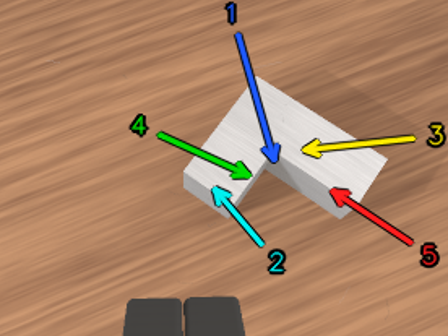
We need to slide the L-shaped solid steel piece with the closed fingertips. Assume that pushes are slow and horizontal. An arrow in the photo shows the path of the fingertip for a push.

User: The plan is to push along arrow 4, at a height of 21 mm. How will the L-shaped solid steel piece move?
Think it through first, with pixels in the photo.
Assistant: The push goes from (159, 134) to (247, 175).
In the photo, it goes mostly right.
The center of mass is at (276, 155). Projected to the push's height, it's at (279, 148).
The push's line passes below the center of mass.
Pushing right, below the center of mass, turns it counterclockwise.
Answer: It slides, and turns counterclockwise by about 35° (seen from above).
